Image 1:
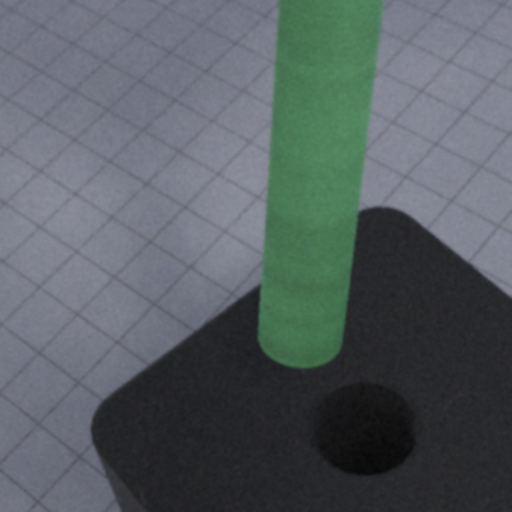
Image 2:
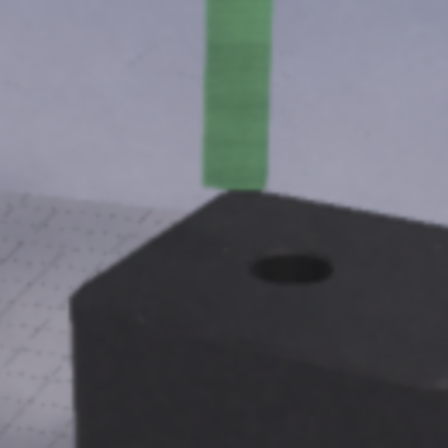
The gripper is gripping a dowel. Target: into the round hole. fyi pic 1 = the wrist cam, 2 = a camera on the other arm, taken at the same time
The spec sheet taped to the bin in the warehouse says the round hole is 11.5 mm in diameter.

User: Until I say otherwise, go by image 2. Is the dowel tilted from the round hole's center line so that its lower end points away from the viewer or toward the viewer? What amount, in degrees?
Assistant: 15° toward
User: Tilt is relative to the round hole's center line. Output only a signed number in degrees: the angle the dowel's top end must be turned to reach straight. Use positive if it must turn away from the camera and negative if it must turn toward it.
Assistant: -15
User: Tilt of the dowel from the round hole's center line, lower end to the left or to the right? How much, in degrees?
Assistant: 1° left
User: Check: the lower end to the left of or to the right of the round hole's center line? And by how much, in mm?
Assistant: 8.0 mm left
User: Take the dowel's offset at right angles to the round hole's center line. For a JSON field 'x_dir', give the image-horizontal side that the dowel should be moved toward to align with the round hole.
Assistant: right
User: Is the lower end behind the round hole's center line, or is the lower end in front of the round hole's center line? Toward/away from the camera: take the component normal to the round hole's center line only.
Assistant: Behind
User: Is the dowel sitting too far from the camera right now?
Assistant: Yes
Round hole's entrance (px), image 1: [364, 425]
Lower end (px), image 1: [300, 337]
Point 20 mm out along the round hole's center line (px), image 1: [362, 330]
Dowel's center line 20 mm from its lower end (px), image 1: [313, 190]
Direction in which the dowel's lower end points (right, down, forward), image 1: [0.00, 0.78, 0.62]
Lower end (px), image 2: [234, 186]
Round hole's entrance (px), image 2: [292, 266]
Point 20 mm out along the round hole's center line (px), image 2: [294, 126]
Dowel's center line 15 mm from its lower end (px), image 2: [237, 74]
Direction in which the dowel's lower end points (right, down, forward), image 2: [-0.02, 0.98, 0.22]
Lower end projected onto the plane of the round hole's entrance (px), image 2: [234, 259]
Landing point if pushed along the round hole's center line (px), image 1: [304, 386]
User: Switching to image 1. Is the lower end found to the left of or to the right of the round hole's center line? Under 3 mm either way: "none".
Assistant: Left
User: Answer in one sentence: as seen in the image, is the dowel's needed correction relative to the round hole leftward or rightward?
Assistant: Its needed correction is rightward.
